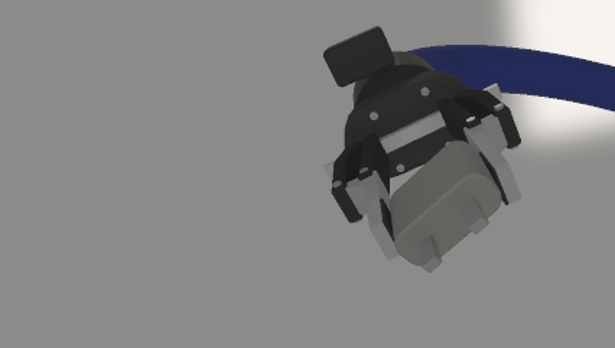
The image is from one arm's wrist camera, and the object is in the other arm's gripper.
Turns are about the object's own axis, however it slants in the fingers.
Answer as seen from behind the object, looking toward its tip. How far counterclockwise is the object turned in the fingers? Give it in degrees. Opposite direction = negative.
-20
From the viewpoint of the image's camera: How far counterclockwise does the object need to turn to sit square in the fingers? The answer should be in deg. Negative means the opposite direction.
-20
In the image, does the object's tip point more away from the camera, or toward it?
Toward
